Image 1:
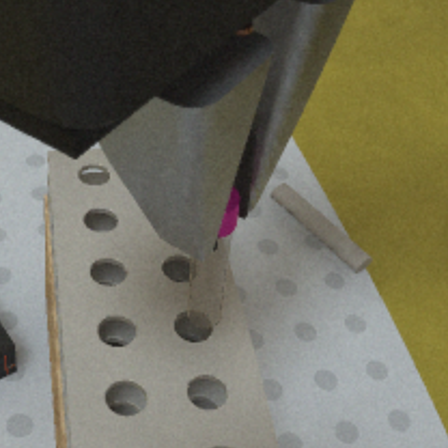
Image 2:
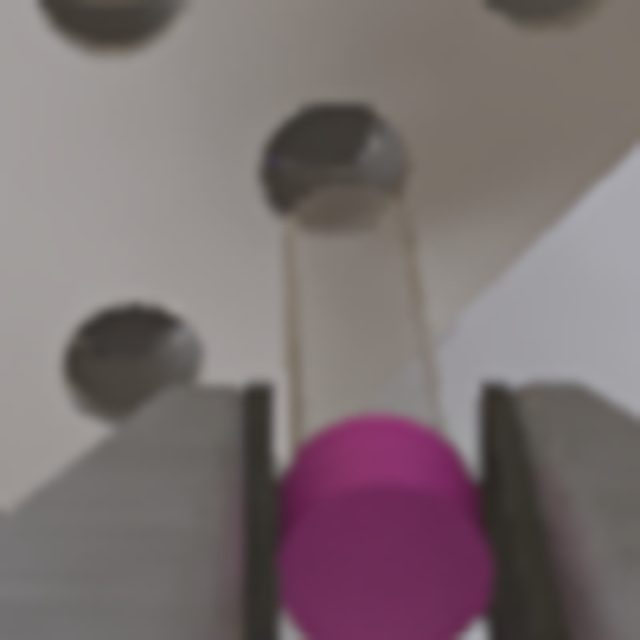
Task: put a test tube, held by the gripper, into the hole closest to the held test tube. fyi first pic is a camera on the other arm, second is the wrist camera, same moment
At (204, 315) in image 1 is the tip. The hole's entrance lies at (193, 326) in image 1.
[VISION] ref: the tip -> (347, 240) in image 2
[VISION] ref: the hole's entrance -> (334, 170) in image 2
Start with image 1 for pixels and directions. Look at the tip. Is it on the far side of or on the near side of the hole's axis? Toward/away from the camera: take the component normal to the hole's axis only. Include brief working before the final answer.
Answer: Image 1: tip at (204, 315), hole at (193, 326)
Image 2: tip at (347, 240), hole at (334, 170)
Let g be the gap along the axis, d the offset away from image 1's camera, and s the offset to the right in image 1
s ≈ 2.8 mm
In image 1 it looks 4.3 mm out along the axis: 0.62 g + 0.79 d - 0.01 s = 4.3
In image 2 it looks -0.6 mm across the axis (right is positive): 0.99 d + 0.15 s = -0.6
Solving: g = 8.3 mm, d = -1.0 mm
Final answer: Near side

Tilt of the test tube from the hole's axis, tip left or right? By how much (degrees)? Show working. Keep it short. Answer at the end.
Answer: Tip at (204, 315)
30 mm back along its center line: (209, 258)
If it were straight, that would be at (219, 256)
The difference has a component of 9.1 px left
At about 3.2 px/mm, that's 9.1 / 3.2 = 2.8 mm
Its back end leans asin(2.8 / 30) = 5° that way, so its tip points right
Final answer: Right, 5°

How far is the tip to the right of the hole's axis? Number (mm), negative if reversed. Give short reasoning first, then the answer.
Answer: Tip at (204, 315), hole at (193, 326)
Gap along the axis ≈ 8.3 mm
Pushed straight in, it lands at (200, 330)
Its miss has a component of 7.9 px right
Scale that way ≈ 2.83 px/mm
Offset = 7.9 / 2.83 = 2.8 mm
Final answer: 2.8
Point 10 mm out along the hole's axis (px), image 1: (197, 308)
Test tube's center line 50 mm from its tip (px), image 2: (378, 526)
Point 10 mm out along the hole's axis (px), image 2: (348, 218)
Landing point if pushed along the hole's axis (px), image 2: (335, 199)
